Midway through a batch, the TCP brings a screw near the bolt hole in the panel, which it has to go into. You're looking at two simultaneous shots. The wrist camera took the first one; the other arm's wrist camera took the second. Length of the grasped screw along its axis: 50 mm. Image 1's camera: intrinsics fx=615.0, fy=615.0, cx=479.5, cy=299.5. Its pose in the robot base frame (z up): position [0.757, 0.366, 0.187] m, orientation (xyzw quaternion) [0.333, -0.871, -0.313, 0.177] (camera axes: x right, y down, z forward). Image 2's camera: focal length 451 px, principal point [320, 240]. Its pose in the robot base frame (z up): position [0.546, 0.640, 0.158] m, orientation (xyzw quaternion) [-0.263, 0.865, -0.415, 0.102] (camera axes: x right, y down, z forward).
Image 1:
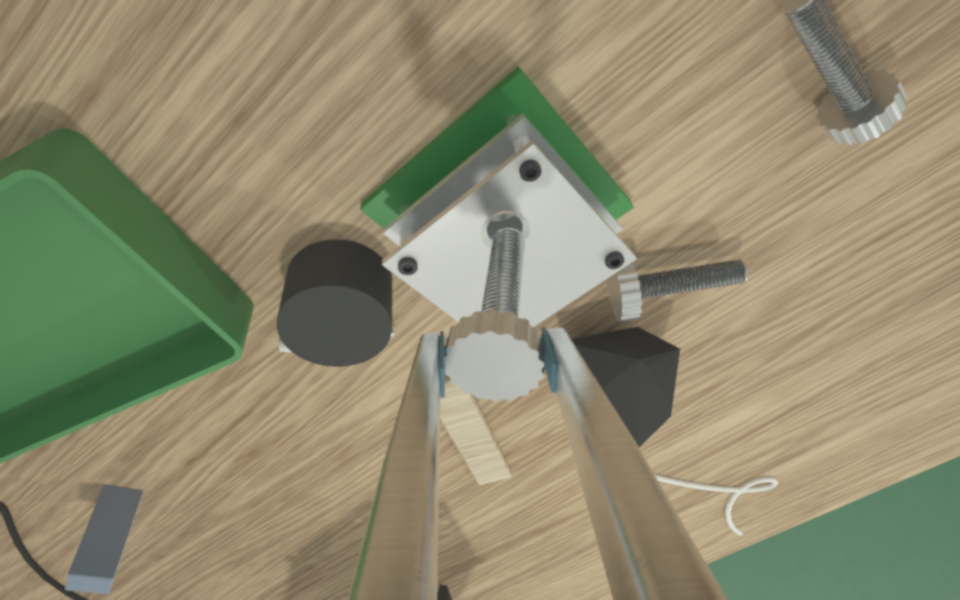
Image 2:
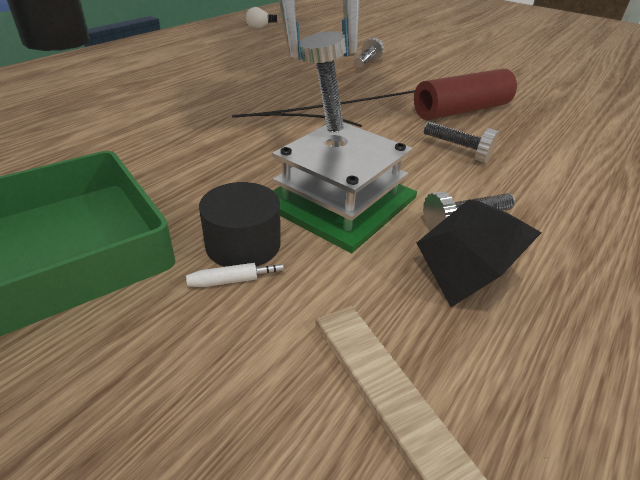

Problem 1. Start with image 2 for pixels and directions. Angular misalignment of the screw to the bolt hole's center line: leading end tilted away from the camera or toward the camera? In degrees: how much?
away, 3°
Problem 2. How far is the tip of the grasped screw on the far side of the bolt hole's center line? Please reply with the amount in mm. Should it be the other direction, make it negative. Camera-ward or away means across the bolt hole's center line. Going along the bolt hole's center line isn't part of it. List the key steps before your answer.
Image 2: leading end at [335, 129], bolt hole at [335, 140]
Image 1: leading end at [508, 240], bolt hole at [505, 231]
Let g be the gap along the axis, d the offset away from image 2's camera, and s the offset to the right in image 2
s ≈ -0.3 mm
In image 2 it looks 6.7 mm out along the axis: 0.89 g + 0.45 d = 6.7
In image 1 it looks 2.9 mm out along the axis: 0.59 g - 0.72 d + 0.36 s = 2.9
Solving: g = 6.8 mm, d = 1.4 mm
Answer: 1.4
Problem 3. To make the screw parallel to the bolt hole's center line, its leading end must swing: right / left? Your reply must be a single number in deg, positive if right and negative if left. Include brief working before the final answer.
Leading end at [335, 129]
50 mm back along its center line: [321, 40]
If it were straight, that would be at [341, 38]
The difference has a component of 19.8 px left
At about 1.96 px/mm, that's 19.8 / 1.96 = 10.1 mm
Its back end leans asin(10.1 / 50) = 12° that way, so its leading end points right
Answer: -12
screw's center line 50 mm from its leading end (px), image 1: [493, 366]
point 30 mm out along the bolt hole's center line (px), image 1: [520, 296]
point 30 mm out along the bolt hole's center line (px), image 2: [338, 90]
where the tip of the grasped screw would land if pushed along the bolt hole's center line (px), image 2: [334, 139]
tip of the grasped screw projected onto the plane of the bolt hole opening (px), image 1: [505, 227]
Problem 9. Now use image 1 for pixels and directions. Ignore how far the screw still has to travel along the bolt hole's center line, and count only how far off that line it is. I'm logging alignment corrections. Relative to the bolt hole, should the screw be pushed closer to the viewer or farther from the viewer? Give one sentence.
It should be pushed farther from the viewer.
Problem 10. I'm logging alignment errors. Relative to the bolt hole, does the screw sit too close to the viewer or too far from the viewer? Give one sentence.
It sits too close to the viewer.
